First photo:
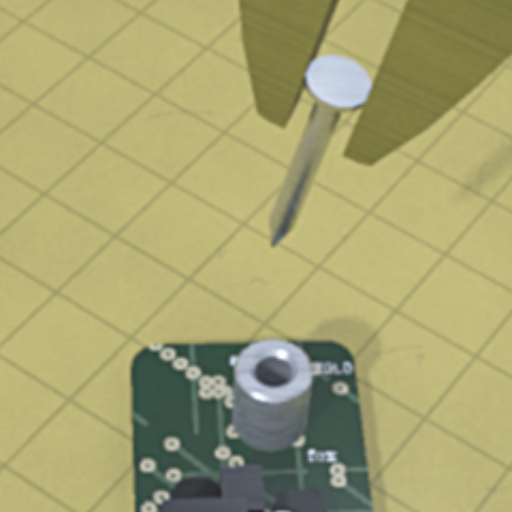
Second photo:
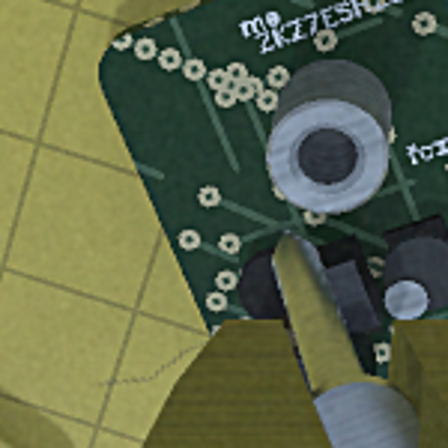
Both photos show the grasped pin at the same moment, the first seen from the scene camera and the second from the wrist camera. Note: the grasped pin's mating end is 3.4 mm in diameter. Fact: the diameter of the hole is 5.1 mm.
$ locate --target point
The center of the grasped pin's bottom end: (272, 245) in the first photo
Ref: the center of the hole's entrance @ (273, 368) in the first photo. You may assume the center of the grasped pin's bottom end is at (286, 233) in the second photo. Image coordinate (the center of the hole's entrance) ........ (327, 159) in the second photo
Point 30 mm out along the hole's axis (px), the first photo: (286, 216)
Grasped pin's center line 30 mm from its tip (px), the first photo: (336, 88)
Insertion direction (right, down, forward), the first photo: [-0.06, 0.65, 0.76]
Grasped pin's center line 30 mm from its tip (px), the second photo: (353, 428)
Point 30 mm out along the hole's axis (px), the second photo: (307, 308)
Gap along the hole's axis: 22 mm
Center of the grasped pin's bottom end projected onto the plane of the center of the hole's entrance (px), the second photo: (303, 134)
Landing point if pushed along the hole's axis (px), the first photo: (264, 352)
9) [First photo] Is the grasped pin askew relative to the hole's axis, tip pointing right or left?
Left
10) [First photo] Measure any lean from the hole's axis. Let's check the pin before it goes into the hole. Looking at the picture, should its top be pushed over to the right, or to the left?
Left
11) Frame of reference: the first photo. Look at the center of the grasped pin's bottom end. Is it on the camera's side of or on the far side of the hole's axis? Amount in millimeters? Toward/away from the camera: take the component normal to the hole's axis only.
Far side, 3 mm
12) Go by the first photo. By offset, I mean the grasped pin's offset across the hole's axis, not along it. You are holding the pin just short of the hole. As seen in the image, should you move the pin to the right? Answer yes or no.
Yes
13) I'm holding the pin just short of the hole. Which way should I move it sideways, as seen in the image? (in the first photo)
Right.
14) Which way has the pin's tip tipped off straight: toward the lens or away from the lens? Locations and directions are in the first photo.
Away from the lens, by 3°.
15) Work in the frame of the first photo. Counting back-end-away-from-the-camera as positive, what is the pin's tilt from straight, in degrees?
-3 degrees
